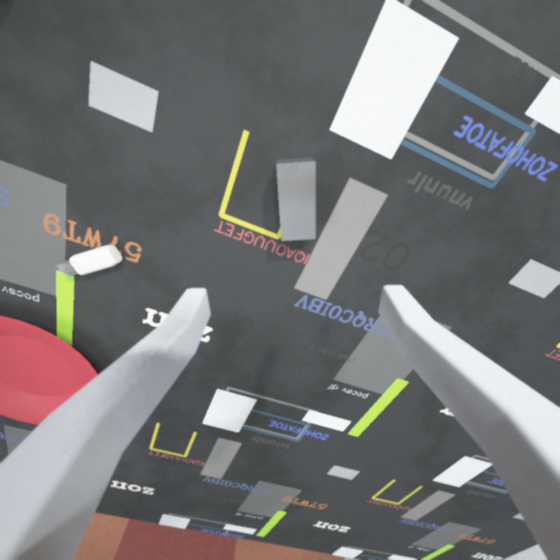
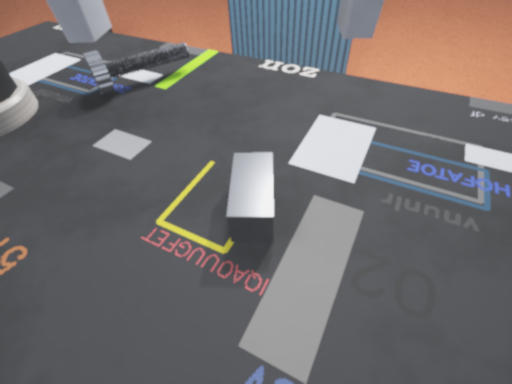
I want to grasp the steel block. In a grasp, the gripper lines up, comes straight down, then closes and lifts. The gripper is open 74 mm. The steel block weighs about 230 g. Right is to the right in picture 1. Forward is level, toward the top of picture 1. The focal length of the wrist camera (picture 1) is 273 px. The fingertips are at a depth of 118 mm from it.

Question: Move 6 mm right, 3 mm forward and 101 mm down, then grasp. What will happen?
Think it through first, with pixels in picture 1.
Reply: Open fingertips: [248, 223] and [347, 221]
Their height above the table: 8 mm
Way in: clear.
The fingers overlap it by 15 mm from their tips.
Width at the pads: 24 mm
Once gripped, the pads press on it head-on.
Weight: about 230 g
Center of mass: [296, 199], 18 mm horizontally from the middle of where it's gripped
The pads can hold that.
Answer: It's held firmly, and lifts cleanly.

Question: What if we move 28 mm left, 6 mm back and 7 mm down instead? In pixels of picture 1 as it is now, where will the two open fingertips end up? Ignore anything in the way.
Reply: [153, 304] and [312, 301]
